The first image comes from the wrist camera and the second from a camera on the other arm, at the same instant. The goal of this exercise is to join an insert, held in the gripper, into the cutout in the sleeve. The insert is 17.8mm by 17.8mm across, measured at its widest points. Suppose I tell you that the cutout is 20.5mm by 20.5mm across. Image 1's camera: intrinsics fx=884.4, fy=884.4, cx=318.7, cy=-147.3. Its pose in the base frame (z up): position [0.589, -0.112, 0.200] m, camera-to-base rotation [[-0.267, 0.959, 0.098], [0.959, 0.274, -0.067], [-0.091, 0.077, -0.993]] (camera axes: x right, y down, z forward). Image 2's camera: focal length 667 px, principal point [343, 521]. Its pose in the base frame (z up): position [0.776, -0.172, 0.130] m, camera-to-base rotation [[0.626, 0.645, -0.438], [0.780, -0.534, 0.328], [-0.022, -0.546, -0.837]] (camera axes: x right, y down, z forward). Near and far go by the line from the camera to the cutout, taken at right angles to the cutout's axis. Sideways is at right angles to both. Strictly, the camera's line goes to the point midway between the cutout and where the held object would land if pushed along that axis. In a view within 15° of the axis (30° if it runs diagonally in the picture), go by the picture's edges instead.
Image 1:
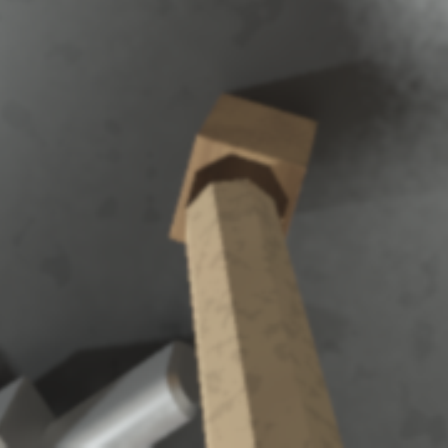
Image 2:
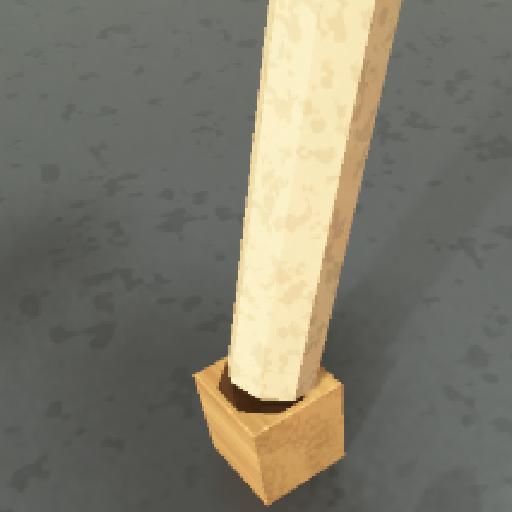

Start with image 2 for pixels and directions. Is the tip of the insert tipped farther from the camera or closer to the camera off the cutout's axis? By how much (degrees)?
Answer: Closer, 8 deg
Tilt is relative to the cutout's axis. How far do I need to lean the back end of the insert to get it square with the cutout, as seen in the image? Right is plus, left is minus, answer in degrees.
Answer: -16°
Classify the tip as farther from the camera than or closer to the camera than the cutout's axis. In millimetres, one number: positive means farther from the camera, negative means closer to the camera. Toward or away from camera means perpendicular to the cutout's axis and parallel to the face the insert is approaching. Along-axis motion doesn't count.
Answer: -2
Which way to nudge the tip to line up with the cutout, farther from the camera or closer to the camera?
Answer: Farther
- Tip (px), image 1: [230, 221]
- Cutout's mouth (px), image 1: [236, 203]
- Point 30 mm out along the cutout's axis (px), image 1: [205, 284]
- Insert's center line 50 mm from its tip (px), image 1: [265, 409]
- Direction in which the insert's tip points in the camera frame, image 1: [-0.20, -0.16, 0.97]
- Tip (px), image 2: [271, 374]
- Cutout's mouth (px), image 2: [266, 378]
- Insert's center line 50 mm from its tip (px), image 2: [315, 115]
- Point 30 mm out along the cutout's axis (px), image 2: [247, 258]
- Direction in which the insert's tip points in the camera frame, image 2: [-0.22, 0.68, 0.70]
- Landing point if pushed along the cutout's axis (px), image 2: [272, 384]
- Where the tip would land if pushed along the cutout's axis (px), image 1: [233, 214]
